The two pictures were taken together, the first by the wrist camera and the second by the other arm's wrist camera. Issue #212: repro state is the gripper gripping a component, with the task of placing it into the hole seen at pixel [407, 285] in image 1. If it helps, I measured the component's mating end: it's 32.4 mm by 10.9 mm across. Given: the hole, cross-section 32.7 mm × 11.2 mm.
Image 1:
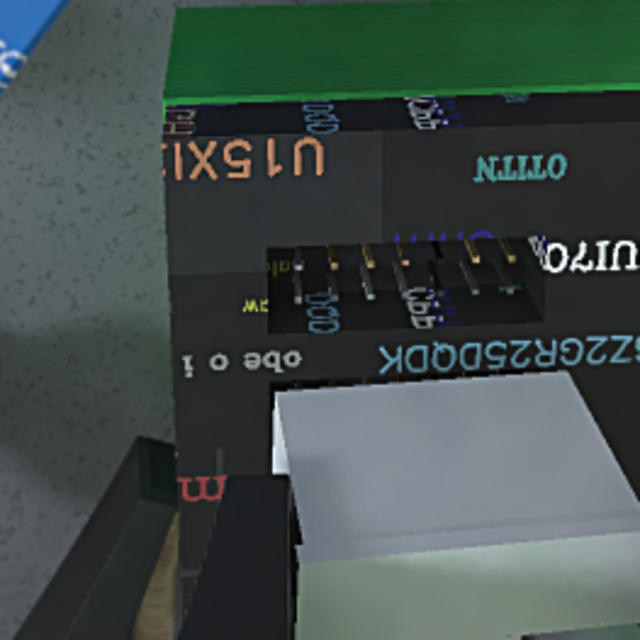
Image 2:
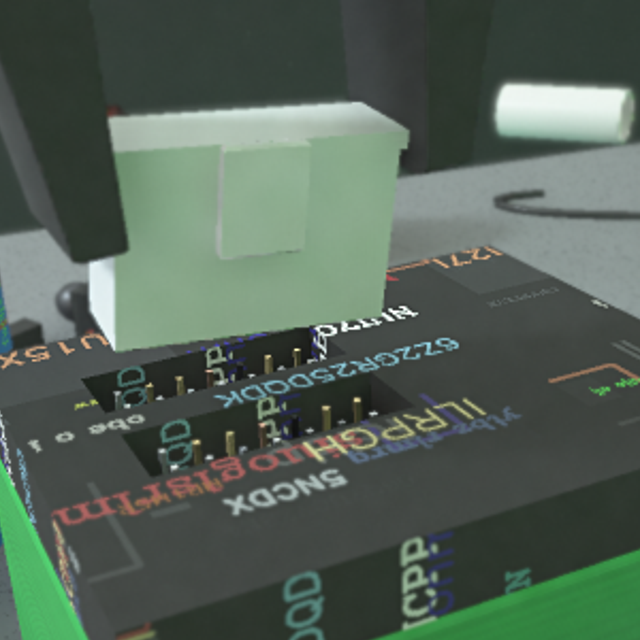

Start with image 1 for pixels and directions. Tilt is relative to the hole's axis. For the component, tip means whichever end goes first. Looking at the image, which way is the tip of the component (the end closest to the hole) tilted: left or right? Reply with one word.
left

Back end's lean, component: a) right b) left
a

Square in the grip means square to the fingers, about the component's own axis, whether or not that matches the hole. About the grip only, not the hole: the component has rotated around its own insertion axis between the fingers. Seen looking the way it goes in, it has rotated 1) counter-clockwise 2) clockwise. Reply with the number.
2

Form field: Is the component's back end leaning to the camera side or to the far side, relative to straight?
The back end leans 7° to the far side.

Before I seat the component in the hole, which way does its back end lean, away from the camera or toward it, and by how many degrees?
Away from the camera, by 7 degrees.

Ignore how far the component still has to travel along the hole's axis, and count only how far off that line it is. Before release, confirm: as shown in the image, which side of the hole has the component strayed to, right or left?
Left

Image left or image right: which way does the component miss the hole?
Image left

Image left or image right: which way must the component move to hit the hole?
Image right

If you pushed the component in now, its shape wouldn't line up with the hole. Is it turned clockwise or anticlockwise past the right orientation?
It's turned clockwise past it.

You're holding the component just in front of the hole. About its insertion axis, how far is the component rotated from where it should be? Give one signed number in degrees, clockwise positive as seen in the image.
+2°

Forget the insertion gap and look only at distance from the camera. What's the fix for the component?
Move it toward the camera.

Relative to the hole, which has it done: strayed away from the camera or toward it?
away

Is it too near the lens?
No
